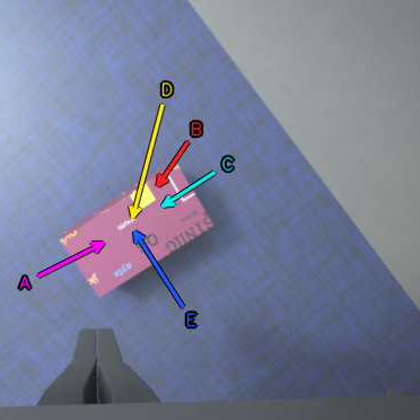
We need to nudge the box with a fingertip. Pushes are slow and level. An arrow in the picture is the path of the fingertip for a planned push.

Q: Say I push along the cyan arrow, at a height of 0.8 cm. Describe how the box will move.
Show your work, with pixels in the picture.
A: The push goes from (213, 172) to (163, 205).
In the picture, it goes mostly left.
The center of mass is at (133, 228).
The push's line passes through the center of mass.
Pushing left, through the center of mass, slides it with almost no turn.
Answer: It slides along with almost no turn.
